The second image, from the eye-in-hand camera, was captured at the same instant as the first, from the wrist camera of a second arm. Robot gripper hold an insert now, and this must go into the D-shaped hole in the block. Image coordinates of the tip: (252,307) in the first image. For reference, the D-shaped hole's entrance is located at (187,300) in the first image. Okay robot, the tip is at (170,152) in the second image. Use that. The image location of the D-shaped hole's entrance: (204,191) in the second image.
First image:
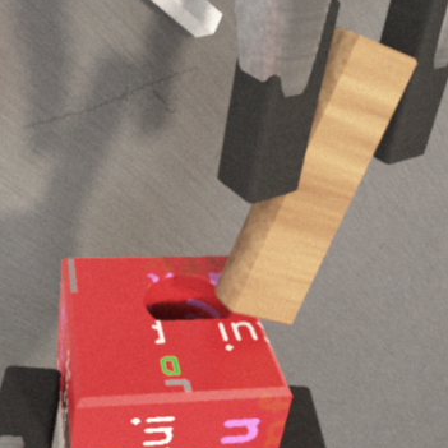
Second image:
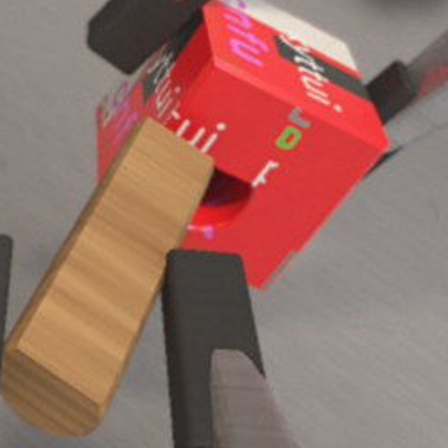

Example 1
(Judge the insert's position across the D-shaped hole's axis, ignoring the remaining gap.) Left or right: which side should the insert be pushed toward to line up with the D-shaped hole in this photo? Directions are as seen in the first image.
left
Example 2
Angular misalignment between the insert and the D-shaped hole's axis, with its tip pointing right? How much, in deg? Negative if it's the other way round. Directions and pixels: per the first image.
-13
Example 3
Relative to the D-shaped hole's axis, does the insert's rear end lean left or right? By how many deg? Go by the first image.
Right, 13 deg
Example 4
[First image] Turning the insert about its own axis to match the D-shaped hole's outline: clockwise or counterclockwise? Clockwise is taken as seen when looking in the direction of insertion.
Clockwise
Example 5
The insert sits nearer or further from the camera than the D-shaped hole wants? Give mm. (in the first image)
Nearer, 1.4 mm.
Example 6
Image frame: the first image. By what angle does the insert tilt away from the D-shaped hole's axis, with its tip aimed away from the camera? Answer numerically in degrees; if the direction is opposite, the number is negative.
-17
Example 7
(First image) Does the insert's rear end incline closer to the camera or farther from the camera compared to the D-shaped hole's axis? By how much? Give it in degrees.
Farther, 17 deg
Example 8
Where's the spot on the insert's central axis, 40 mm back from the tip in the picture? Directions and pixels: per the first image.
(350,94)
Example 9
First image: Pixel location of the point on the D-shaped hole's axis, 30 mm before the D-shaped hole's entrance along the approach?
(211,153)
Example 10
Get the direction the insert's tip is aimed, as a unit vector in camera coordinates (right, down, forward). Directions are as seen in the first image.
[-0.37, 0.90, 0.21]
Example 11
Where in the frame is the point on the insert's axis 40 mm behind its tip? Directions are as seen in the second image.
(75,336)
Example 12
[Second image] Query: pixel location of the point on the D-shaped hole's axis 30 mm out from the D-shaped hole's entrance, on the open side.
(226,331)
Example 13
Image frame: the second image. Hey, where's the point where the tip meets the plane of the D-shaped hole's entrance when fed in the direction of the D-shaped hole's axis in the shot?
(168,143)
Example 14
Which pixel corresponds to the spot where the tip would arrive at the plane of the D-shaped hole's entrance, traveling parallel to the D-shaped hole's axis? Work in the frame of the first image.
(249,318)
